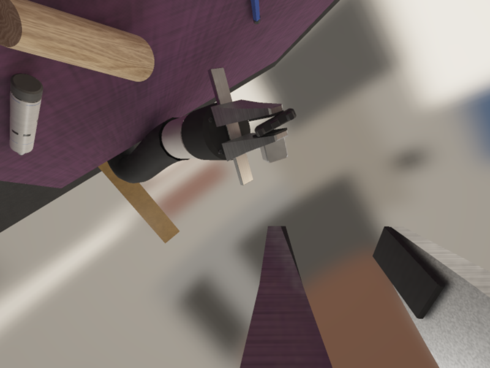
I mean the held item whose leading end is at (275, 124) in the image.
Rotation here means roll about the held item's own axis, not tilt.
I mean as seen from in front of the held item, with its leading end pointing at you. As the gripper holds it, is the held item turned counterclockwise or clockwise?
Counterclockwise
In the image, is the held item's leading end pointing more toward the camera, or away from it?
Toward
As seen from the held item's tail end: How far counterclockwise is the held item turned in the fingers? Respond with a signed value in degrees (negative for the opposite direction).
-14
